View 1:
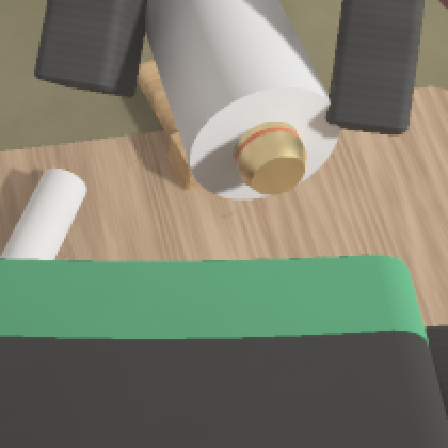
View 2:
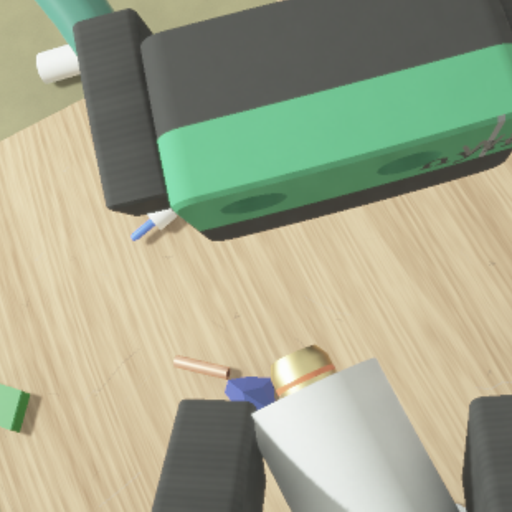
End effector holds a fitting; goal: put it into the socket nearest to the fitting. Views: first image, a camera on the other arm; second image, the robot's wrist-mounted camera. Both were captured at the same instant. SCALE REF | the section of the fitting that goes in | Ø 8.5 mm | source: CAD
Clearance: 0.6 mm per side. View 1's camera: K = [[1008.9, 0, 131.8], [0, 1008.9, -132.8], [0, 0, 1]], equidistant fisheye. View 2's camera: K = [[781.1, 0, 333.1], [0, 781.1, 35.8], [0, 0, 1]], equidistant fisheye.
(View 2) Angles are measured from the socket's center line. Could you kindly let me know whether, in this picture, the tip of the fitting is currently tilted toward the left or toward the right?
The tip is tilted toward the left.

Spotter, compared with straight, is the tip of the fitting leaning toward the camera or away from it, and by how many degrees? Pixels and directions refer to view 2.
Away from the camera, 5°

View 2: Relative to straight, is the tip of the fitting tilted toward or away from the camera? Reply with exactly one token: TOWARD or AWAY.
AWAY

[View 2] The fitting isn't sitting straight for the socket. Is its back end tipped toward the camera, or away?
Toward
